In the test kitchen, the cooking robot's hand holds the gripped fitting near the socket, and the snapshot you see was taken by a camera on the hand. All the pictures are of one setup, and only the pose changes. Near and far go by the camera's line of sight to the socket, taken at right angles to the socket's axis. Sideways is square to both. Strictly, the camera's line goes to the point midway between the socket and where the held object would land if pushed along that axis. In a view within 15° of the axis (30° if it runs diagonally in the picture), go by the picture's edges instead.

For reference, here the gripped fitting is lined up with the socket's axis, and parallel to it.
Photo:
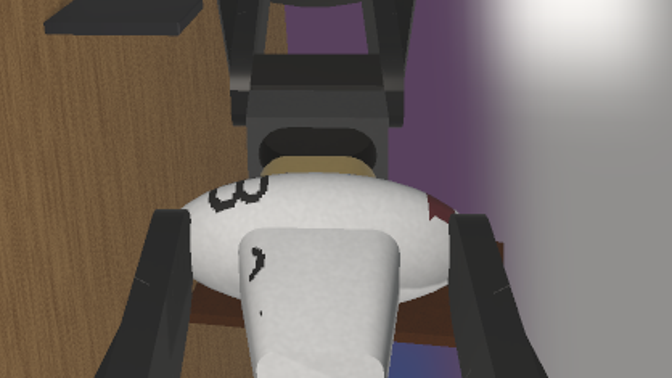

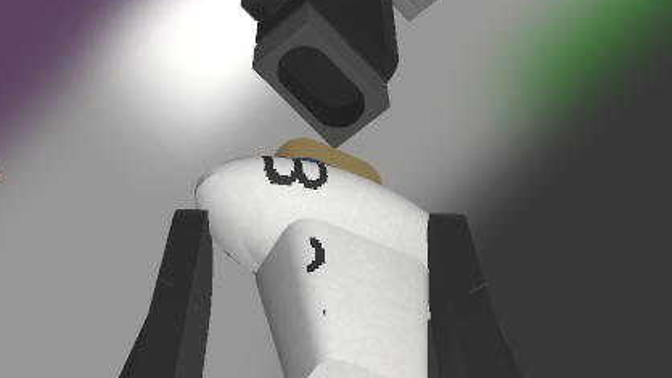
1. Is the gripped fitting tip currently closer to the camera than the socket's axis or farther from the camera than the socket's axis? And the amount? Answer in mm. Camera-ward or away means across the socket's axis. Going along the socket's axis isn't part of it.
Closer, 1.7 mm

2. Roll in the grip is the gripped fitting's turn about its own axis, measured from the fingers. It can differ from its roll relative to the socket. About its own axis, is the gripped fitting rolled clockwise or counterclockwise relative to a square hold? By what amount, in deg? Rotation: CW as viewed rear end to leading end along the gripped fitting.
Clockwise, 29.4°

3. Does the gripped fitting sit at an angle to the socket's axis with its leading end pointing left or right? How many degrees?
Left, 4.4°

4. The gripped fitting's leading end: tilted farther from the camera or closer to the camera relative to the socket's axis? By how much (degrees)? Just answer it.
Closer, 5.4°

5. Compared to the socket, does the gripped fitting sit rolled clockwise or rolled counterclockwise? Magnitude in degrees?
Counterclockwise, 19.4°

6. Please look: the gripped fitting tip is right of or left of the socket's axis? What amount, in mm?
Right, 0.5 mm

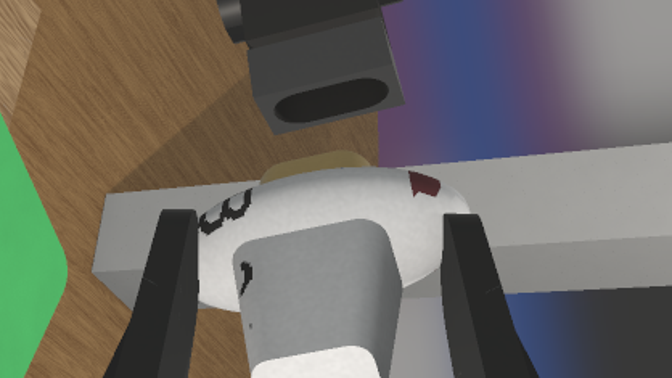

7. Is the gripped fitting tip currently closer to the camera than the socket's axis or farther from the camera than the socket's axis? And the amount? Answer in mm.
Farther, 0.6 mm

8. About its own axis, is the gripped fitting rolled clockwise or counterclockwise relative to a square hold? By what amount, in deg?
Counterclockwise, 14.5°

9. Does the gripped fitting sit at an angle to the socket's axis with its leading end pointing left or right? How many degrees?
Right, 4.9°

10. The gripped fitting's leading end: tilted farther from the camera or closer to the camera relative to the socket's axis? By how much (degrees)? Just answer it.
Farther, 32.6°

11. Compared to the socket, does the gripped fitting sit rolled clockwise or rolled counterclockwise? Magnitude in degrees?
Clockwise, 0.2°

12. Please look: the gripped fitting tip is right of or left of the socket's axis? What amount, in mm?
Left, 4.5 mm

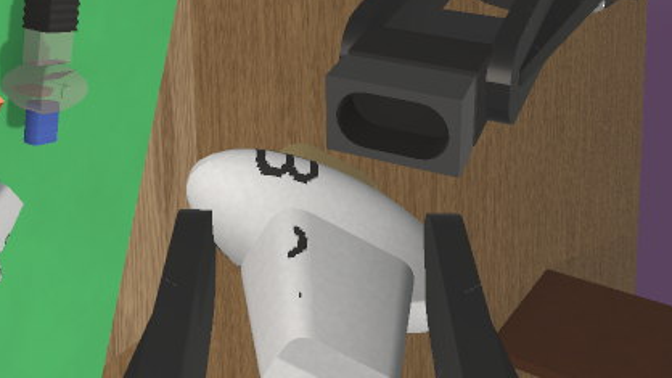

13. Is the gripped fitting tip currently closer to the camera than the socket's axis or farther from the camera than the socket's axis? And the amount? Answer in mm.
Farther, 6.0 mm

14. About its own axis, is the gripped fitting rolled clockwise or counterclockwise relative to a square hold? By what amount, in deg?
Clockwise, 30.6°

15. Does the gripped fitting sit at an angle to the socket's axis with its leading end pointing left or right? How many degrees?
Left, 19.8°

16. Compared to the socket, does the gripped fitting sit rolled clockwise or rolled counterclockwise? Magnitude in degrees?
Clockwise, 30.6°

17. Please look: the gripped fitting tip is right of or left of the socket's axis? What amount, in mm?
Left, 3.4 mm

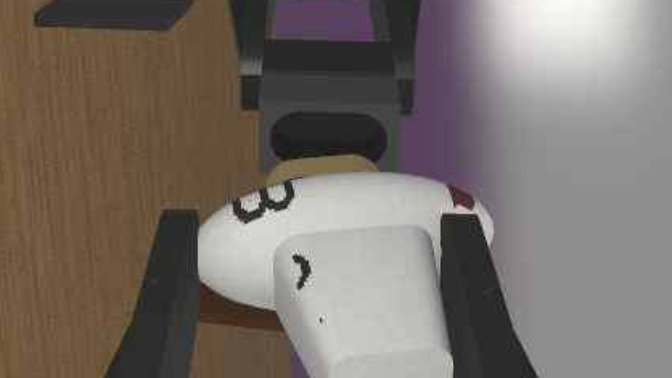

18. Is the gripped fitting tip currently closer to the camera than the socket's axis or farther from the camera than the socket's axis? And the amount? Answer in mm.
Farther, 1.9 mm

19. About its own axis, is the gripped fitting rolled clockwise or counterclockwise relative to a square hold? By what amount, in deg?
0.0°

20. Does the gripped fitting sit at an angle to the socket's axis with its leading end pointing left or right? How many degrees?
Left, 10.2°

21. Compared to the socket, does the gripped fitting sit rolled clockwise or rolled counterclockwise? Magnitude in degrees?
Counterclockwise, 1.7°

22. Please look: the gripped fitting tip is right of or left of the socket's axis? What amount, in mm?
Left, 1.2 mm

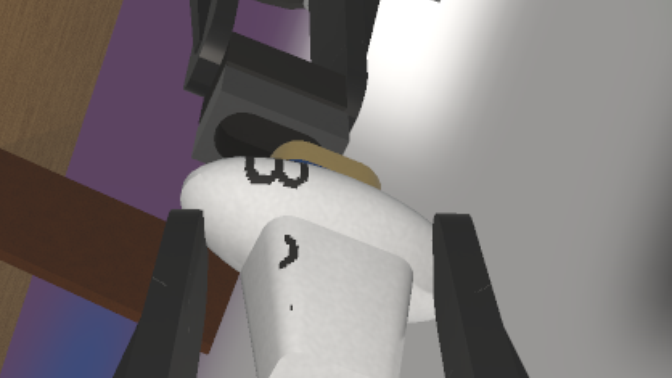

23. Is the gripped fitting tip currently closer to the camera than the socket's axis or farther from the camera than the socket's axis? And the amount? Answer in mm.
Closer, 1.9 mm

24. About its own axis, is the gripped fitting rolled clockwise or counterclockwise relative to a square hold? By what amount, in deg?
Clockwise, 24.5°

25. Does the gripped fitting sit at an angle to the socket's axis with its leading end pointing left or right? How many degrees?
Right, 0.2°

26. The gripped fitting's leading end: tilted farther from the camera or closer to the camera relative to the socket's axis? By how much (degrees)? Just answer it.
Closer, 3.6°

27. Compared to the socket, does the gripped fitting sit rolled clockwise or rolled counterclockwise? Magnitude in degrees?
Clockwise, 0.8°

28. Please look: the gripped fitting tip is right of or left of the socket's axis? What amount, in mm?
Right, 8.6 mm

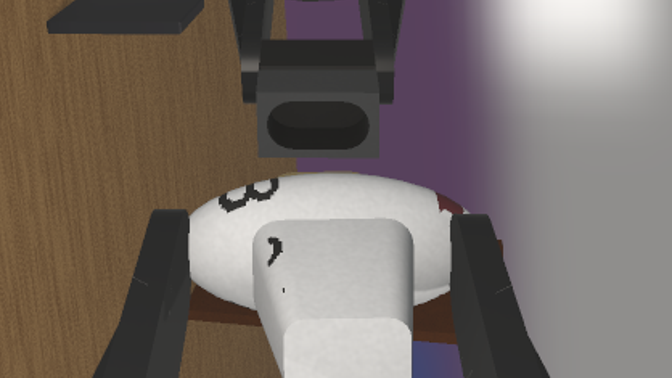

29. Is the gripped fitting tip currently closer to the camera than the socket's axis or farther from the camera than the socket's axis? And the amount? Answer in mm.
Closer, 4.9 mm

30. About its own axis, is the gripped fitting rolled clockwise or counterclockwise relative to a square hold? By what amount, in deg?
Counterclockwise, 0.3°

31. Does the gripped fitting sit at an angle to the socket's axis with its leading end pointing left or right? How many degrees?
Left, 3.7°

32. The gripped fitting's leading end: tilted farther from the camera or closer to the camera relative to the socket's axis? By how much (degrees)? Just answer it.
Farther, 9.5°

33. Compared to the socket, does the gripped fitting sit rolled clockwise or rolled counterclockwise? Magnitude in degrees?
0.0°

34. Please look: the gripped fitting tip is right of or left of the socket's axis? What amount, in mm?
Right, 0.3 mm

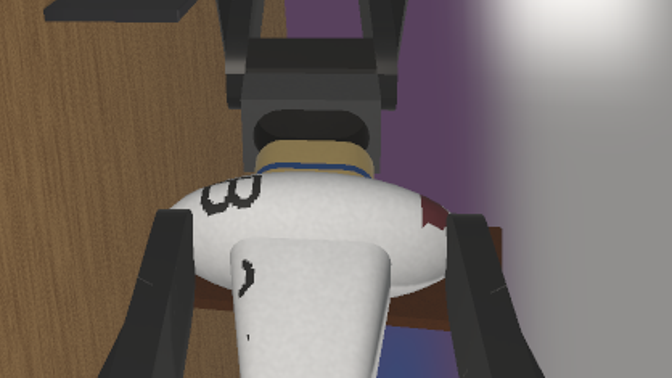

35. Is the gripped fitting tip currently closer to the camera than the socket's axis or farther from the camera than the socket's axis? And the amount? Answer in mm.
Closer, 1.7 mm

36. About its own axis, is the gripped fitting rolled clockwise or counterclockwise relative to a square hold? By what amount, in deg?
Counterclockwise, 0.2°

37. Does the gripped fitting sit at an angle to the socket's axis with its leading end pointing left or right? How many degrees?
Right, 1.7°

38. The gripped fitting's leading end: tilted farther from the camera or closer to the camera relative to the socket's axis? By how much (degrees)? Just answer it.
Closer, 10.0°

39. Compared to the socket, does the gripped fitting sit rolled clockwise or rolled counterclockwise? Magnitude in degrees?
0.0°

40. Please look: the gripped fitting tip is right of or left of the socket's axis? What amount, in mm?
Right, 0.5 mm
